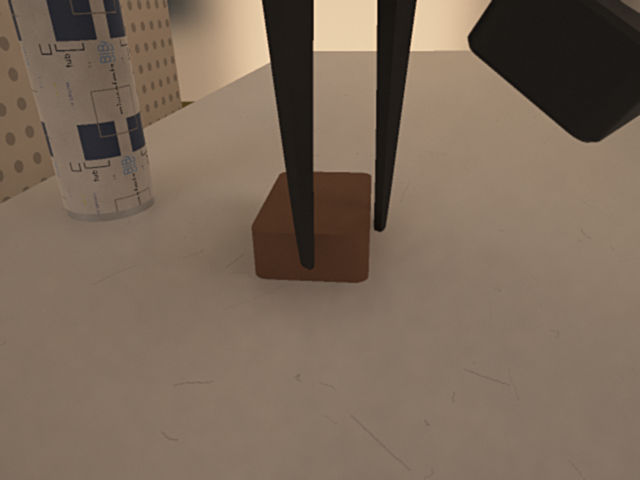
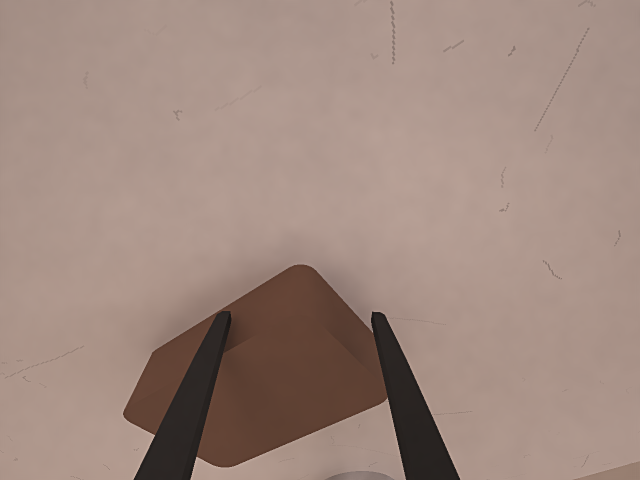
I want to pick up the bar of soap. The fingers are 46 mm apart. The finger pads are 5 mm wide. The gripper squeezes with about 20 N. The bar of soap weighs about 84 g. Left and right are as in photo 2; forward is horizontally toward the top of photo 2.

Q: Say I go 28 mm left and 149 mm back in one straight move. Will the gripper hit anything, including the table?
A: Yes
